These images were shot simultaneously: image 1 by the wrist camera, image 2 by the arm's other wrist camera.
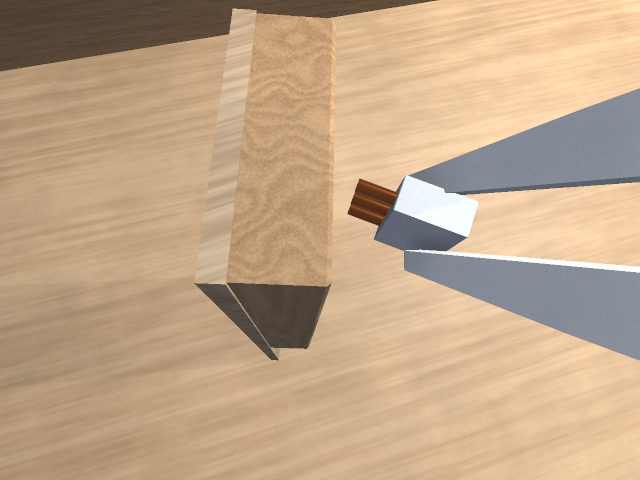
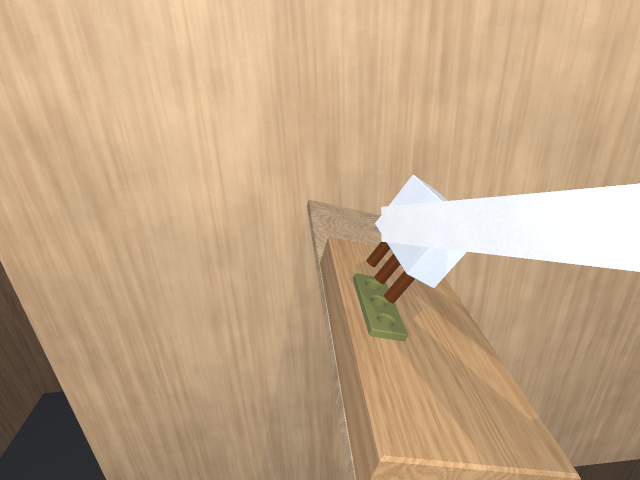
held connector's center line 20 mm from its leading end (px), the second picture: (411, 241)
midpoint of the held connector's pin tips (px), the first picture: (352, 197)
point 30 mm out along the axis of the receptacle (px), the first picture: (407, 208)
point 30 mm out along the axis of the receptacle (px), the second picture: (405, 235)
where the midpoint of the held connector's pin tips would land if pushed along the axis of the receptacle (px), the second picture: (371, 299)
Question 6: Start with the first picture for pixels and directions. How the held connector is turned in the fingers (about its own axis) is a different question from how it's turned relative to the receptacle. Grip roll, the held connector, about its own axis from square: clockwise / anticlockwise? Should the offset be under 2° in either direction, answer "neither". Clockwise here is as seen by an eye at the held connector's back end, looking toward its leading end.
clockwise
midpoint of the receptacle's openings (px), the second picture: (379, 300)
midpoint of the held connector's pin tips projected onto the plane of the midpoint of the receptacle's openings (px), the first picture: (327, 196)
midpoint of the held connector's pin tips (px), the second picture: (379, 280)
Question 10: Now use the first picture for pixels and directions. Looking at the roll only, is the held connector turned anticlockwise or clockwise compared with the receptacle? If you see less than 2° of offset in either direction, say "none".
anticlockwise
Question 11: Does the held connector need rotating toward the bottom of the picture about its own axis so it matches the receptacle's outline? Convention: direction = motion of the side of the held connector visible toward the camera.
no
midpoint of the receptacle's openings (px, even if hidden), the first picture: (326, 204)
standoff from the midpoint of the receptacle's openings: 9.6 mm
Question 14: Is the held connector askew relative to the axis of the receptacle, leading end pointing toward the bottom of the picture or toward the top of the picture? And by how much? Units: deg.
18° up
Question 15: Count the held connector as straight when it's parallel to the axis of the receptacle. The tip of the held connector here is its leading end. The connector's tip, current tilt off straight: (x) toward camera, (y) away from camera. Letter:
y
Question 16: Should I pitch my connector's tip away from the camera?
No.
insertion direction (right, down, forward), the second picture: [-0.26, 0.87, 0.42]
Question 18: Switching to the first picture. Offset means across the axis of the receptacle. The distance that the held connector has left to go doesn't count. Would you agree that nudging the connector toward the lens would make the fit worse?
No
